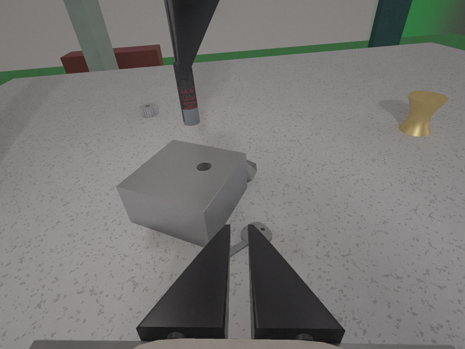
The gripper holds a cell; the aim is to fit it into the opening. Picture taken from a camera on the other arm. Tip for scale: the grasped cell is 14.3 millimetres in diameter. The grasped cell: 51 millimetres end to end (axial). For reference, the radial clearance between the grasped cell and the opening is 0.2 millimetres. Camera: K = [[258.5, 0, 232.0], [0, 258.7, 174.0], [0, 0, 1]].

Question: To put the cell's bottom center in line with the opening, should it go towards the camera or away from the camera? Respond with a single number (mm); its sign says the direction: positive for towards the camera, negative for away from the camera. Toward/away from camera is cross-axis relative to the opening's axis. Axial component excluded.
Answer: 2

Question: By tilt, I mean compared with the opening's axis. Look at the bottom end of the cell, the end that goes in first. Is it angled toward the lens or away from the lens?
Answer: toward

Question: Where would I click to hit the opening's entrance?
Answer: (203, 166)

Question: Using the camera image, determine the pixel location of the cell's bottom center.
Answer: (192, 123)

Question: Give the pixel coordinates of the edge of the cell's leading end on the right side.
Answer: (200, 122)

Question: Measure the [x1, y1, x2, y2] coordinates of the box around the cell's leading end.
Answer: [183, 120, 200, 126]

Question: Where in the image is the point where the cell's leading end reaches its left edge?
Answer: (183, 124)

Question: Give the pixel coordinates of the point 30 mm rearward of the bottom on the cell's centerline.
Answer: (186, 88)

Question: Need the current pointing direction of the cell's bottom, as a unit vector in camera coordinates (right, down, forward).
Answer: [0.08, 0.85, 0.52]

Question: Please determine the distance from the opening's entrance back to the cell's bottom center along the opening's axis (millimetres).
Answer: 45 mm

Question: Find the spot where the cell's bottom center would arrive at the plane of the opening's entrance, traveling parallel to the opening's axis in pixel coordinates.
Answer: (198, 165)

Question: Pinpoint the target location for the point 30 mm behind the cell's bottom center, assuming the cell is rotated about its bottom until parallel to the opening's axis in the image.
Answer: (186, 88)
